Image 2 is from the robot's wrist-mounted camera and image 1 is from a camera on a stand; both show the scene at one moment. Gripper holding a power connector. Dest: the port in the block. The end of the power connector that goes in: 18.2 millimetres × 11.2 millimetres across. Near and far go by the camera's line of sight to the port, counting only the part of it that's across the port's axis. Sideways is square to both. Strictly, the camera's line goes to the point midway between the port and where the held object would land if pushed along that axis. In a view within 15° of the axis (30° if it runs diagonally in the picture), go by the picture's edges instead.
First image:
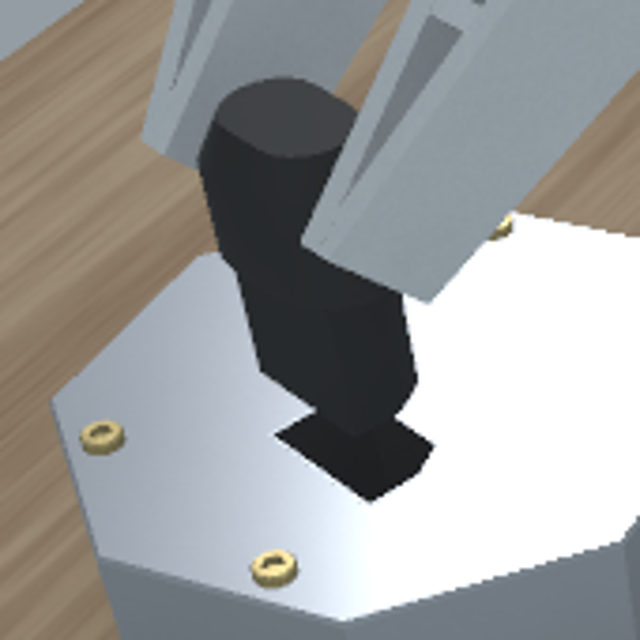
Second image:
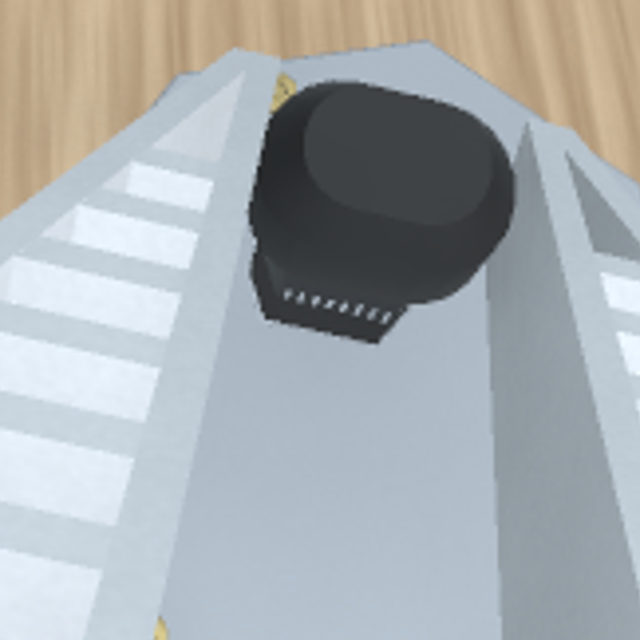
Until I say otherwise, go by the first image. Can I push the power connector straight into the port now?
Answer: Yes. It's lined up and straight, so push it straight in.
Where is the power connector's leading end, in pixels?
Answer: (346, 383)
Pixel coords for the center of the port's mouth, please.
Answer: (361, 445)
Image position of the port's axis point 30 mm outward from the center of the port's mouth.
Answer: (314, 230)
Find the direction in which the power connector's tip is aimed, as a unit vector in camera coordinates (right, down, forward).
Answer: [0.03, 0.74, 0.67]
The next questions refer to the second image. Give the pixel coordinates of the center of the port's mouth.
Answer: (331, 280)
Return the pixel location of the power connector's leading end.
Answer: (344, 259)
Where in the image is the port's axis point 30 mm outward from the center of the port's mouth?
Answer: (371, 200)
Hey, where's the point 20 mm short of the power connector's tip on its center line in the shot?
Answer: (372, 204)
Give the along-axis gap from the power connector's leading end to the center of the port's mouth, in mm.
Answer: 8.9
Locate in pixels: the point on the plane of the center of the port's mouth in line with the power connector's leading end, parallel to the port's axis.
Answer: (333, 280)
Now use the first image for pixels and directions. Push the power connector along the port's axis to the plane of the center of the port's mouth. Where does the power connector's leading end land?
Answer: (359, 444)
